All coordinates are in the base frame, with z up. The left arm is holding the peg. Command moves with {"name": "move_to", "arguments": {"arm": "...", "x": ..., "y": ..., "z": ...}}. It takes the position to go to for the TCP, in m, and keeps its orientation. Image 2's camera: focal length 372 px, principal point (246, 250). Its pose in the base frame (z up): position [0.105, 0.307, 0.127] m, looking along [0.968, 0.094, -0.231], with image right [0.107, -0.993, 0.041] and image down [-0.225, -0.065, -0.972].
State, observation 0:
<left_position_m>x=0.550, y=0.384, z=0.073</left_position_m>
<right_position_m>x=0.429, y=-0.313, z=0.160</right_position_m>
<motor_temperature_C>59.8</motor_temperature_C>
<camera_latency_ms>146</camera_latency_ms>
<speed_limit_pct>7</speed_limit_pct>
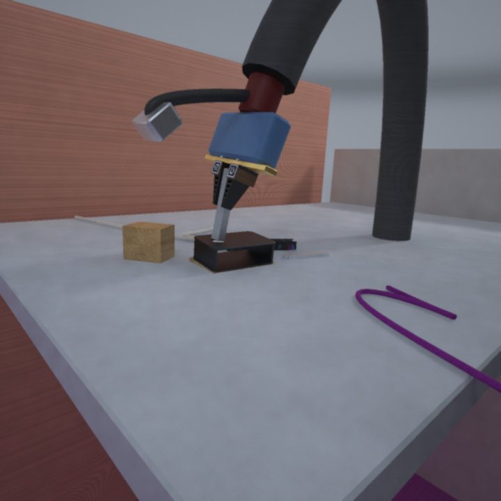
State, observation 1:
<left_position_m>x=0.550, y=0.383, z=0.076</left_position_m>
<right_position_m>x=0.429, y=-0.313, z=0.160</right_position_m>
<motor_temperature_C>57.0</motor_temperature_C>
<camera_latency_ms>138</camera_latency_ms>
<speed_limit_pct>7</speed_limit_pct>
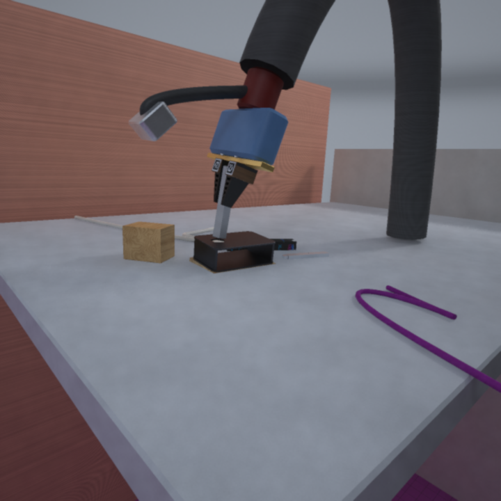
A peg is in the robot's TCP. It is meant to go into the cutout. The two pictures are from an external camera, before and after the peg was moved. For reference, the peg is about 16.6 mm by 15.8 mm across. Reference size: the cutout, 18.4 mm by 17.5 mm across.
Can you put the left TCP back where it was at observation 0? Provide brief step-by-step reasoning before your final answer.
Now at x=0.550, y=0.383, z=0.076
Move by x=0.000, y=0.001, z=-0.003
x: 0.550 + 0.000 = 0.550
y: 0.383 + 0.001 = 0.384
z: 0.076 - 0.003 = 0.073
So: {"name": "move_to", "arguments": {"arm": "left", "x": 0.550, "y": 0.384, "z": 0.073}}
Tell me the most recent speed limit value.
7%
